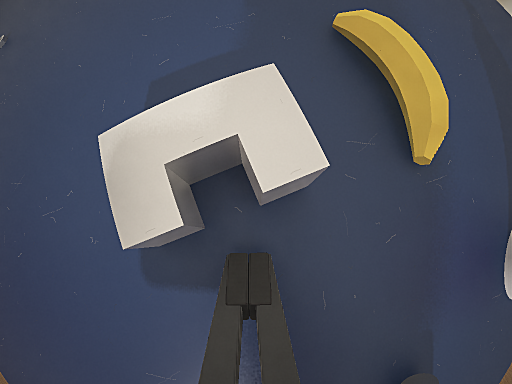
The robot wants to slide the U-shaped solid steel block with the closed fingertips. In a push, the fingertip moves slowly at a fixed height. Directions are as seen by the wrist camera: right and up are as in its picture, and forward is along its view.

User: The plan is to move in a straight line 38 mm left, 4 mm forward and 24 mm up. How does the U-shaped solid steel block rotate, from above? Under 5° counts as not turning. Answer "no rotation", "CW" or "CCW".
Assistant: CW
